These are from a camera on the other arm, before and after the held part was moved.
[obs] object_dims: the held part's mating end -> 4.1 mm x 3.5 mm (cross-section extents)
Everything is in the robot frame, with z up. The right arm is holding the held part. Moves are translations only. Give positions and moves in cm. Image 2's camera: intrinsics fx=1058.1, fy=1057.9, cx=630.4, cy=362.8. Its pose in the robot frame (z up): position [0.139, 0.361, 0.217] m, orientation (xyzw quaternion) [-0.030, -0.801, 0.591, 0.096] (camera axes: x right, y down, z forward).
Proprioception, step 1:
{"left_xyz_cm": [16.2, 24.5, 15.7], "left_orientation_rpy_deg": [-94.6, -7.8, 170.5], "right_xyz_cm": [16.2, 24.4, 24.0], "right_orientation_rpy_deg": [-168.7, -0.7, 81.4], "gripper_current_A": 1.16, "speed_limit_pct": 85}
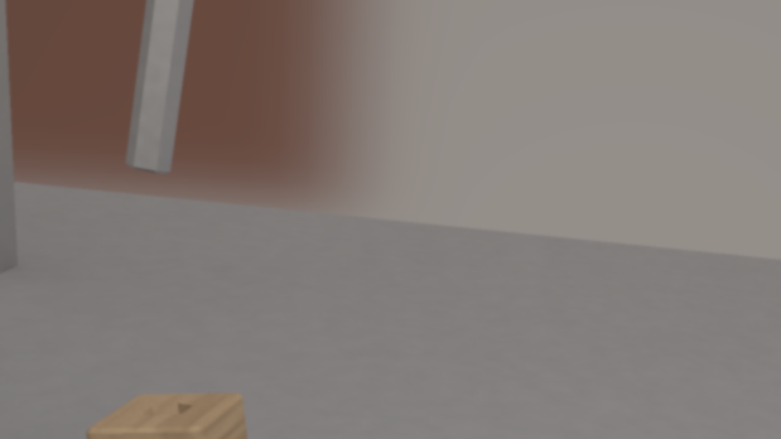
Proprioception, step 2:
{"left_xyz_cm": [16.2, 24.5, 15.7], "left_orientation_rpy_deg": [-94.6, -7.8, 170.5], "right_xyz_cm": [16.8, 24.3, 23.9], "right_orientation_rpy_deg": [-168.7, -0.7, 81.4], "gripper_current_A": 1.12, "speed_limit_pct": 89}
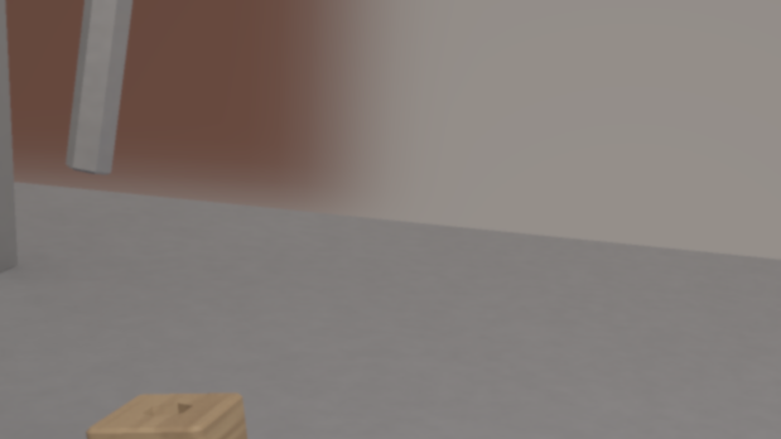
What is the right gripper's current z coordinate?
23.9 cm
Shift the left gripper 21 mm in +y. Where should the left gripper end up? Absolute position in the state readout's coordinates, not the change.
[16.2, 26.6, 15.7]
